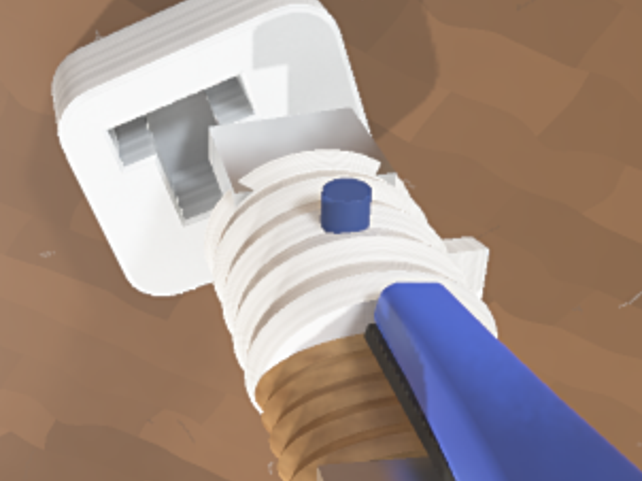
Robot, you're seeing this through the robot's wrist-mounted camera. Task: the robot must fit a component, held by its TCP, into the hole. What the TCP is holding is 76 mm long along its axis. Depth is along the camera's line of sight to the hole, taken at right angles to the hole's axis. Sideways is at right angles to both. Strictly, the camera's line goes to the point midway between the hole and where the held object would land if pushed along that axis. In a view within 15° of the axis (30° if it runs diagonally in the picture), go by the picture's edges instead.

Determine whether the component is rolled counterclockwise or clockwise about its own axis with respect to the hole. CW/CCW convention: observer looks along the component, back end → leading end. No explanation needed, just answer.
Clockwise
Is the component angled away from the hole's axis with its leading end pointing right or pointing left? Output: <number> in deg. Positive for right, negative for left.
1
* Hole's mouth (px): (196, 159)
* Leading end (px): (276, 172)
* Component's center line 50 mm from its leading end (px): (380, 389)
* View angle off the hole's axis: 32°
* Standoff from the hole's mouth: 12 mm
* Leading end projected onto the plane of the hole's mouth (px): (259, 138)
